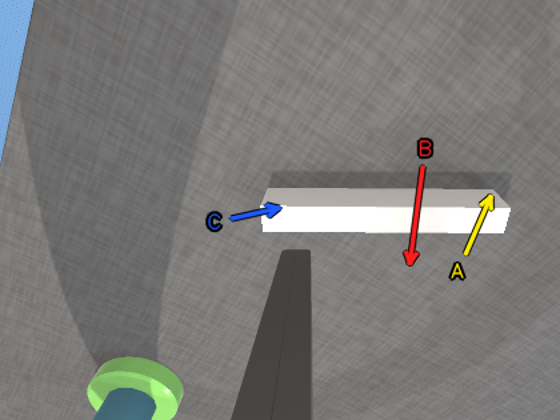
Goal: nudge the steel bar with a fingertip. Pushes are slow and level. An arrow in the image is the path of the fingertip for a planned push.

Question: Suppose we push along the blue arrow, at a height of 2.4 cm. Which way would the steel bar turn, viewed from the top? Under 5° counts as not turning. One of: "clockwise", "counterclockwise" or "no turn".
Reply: no turn
